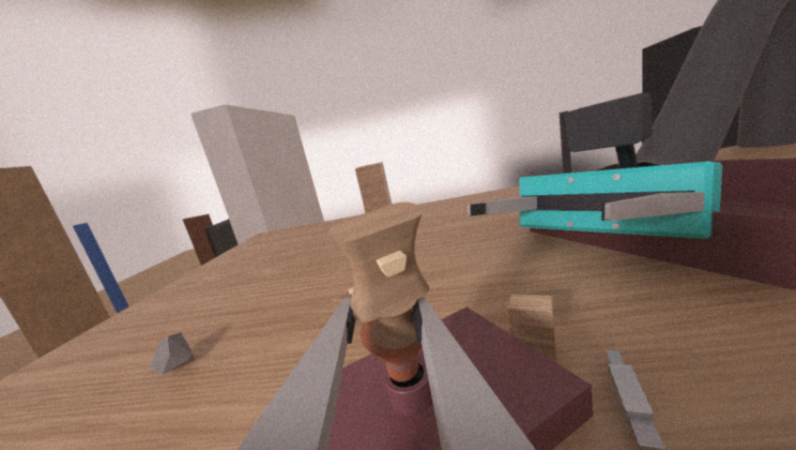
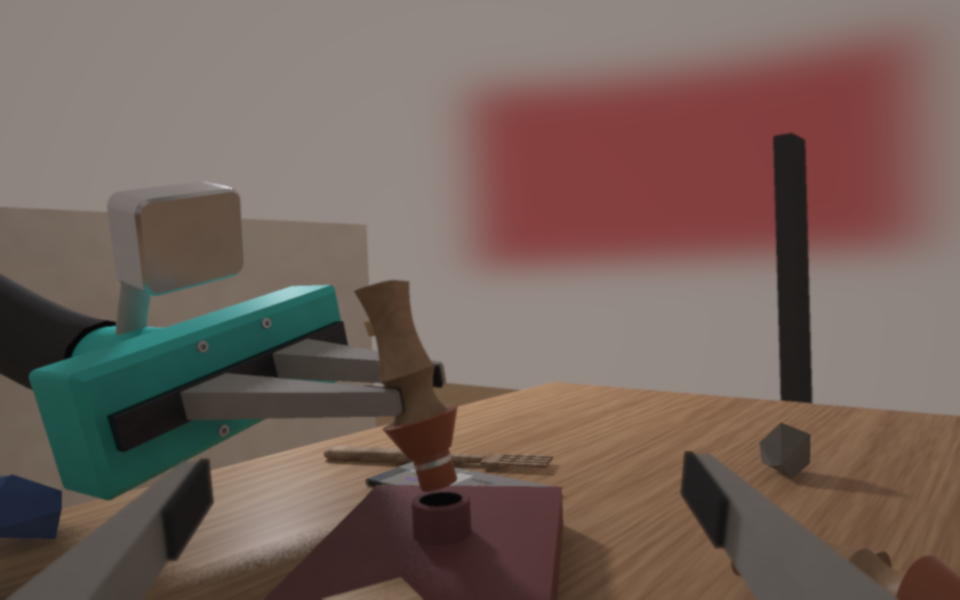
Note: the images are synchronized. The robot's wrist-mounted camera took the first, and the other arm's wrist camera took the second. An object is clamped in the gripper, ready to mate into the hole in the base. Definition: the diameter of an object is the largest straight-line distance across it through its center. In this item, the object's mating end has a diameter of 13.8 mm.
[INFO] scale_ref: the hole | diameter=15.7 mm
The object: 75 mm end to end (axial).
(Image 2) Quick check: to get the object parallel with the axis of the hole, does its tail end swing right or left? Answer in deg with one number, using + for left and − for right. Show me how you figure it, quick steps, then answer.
Tip at (439, 485)
50 mm back along its center line: (401, 351)
If it were straight, that would be at (433, 346)
The difference has a component of 32.5 px left
At about 2.79 px/mm, that's 32.5 / 2.79 = 11.6 mm
Its tail end leans asin(11.6 / 50) = 13° that way, so its tip points right
So: -13
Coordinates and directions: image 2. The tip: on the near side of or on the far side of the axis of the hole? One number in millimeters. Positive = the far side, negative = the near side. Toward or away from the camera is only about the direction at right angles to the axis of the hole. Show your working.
Image 2: tip at (439, 485), hole at (440, 499)
Image 1: tip at (402, 367), hole at (407, 373)
Let g be the gap along the axis, d the offset away from image 2's camera, and s the offset to the right in image 2
s ≈ -0.2 mm
In image 2 it looks 4.8 mm out along the axis: 0.95 g + 0.32 d = 4.8
In image 1 it looks -1.3 mm across the axis (right is positive): -0.86 d - 0.51 s = -1.3
Solving: g = 4.5 mm, d = 1.6 mm
So: +1.6
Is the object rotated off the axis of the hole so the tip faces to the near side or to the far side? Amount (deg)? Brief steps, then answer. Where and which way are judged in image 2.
If it were straight, the object would be seen about 73° from end-on
It's seen about 78° from end-on
Its tail end leans 78 - 73 = 5° to the far side, so its tip points to the near side
So: near side, 5 deg
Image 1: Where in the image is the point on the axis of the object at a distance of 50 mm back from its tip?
(387, 279)
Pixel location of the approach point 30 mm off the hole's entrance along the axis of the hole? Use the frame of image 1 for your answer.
(393, 315)
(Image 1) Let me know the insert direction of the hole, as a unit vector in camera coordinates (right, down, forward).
[0.21, 0.94, 0.26]
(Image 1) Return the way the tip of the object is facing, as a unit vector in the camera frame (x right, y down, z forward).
[0.12, 0.87, 0.48]
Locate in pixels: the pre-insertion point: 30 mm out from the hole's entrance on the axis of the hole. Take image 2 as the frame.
(437, 415)
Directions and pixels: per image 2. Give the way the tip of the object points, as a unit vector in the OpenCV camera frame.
[0.28, 0.96, -0.04]
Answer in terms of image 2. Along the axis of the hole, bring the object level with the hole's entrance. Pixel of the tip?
(440, 497)
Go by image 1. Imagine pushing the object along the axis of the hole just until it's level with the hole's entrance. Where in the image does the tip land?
(404, 376)
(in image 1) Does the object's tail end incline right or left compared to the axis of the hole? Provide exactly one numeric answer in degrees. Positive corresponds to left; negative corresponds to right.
-3
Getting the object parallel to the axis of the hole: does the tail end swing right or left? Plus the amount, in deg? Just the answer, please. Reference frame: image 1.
left, 3 deg
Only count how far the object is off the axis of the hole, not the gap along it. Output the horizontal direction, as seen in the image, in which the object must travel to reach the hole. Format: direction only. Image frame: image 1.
right
